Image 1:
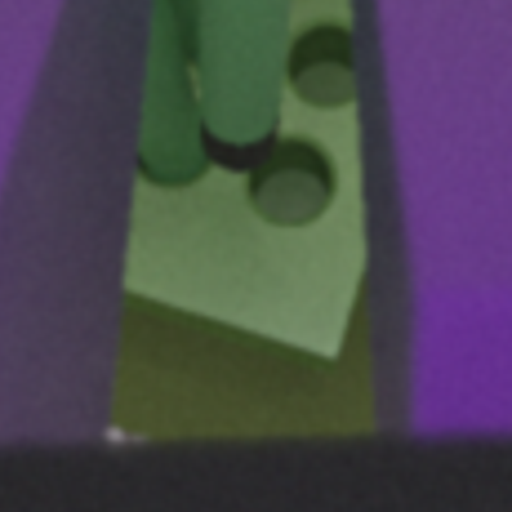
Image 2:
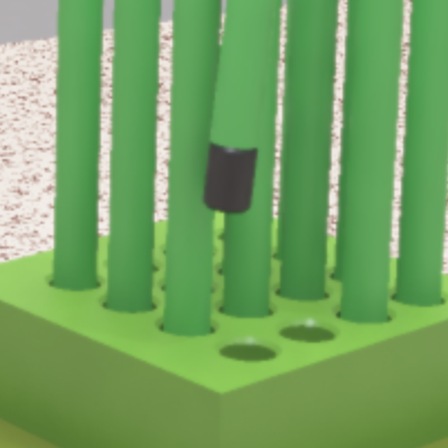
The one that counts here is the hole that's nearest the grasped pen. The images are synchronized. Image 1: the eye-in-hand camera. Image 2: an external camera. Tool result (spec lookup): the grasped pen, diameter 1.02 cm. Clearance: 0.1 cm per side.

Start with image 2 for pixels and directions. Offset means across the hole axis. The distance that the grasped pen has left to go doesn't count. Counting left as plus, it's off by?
5.7 mm
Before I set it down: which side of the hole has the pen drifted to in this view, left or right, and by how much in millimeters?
Left, 5.7 millimeters
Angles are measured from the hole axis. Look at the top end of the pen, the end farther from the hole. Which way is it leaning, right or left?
Right
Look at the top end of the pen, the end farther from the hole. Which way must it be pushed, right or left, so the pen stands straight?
Left
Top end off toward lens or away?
away
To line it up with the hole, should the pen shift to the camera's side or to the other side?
the camera's side
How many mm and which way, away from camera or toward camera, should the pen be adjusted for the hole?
2.9 mm toward the camera.
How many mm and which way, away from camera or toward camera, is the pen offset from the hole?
2.9 mm away from the camera.
